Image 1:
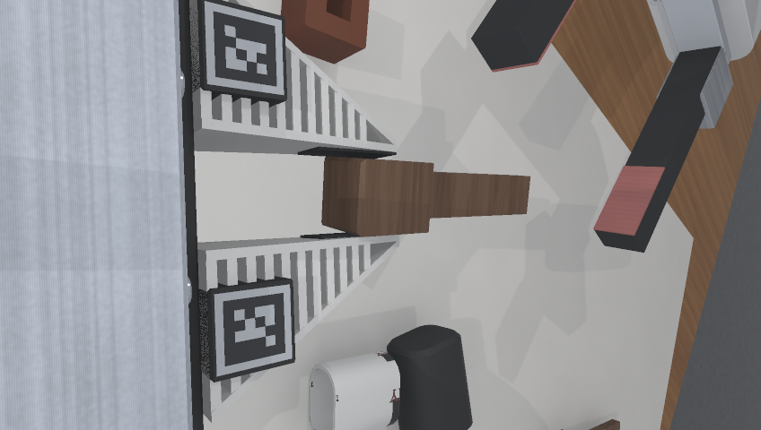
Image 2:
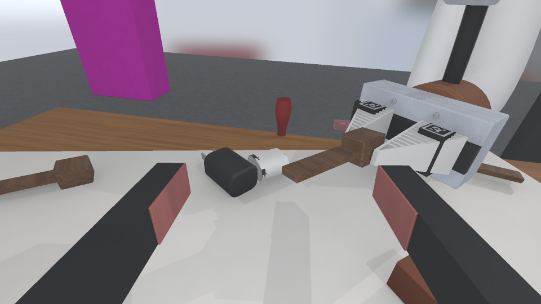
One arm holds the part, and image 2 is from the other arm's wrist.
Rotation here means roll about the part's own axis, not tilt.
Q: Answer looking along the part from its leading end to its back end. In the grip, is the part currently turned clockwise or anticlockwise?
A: Anticlockwise
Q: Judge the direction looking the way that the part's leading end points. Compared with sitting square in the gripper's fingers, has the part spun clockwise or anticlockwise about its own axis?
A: Clockwise
